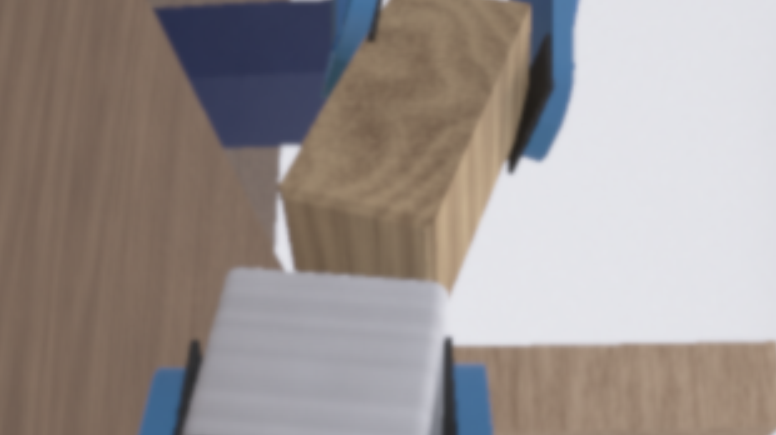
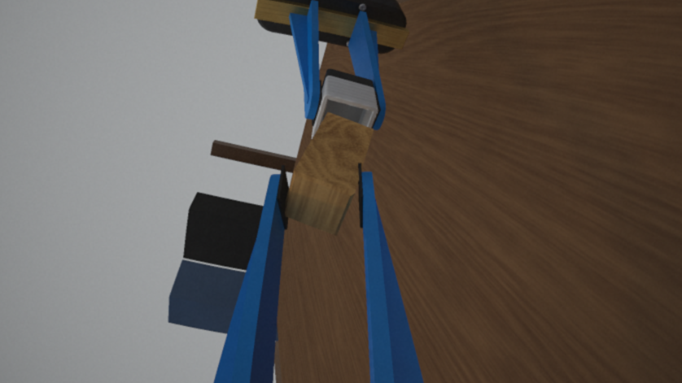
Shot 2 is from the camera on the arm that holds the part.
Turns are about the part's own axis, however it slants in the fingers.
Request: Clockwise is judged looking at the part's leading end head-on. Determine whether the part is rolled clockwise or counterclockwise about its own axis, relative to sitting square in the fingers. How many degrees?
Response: 19° counterclockwise
